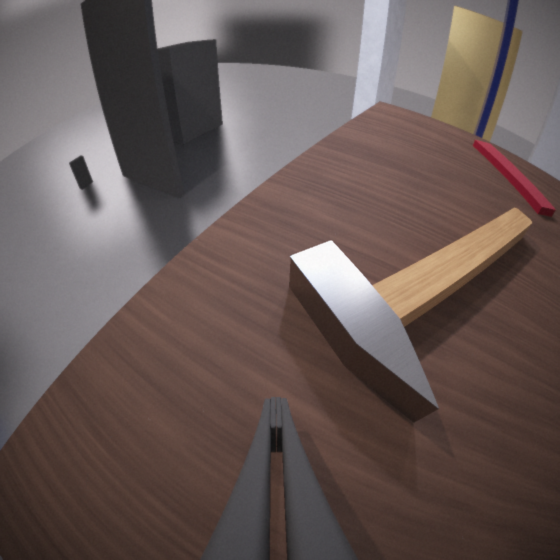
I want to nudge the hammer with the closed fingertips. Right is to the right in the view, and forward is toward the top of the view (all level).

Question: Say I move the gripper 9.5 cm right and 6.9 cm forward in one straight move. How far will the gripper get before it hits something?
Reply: About 4.0 cm

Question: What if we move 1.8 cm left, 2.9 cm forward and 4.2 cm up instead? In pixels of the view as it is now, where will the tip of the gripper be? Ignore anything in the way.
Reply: [230, 306]

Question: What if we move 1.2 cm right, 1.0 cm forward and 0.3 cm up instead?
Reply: [301, 386]

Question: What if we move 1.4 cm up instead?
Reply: [275, 401]

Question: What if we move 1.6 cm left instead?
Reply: [240, 408]
